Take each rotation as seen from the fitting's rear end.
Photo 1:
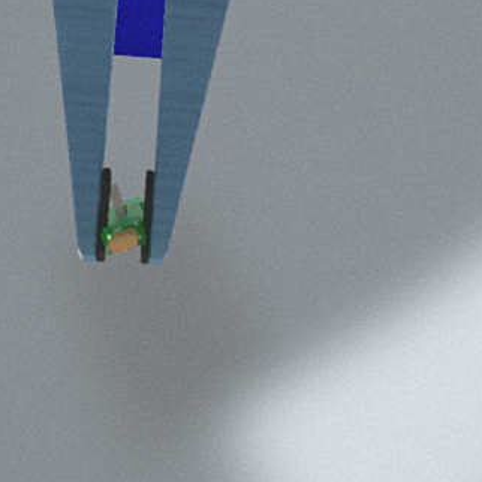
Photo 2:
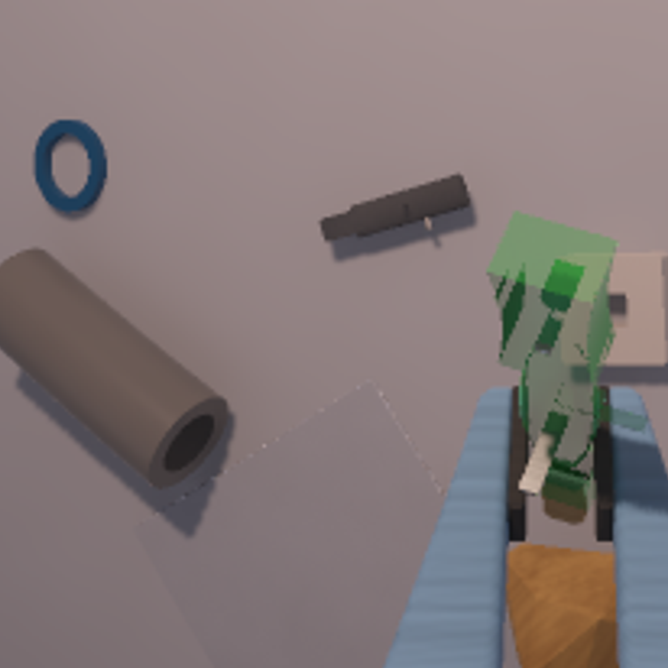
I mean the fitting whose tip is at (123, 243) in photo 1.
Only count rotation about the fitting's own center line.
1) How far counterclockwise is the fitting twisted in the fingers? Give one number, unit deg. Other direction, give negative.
-19.7
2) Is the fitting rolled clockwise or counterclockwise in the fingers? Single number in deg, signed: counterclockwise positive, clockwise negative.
-19.7
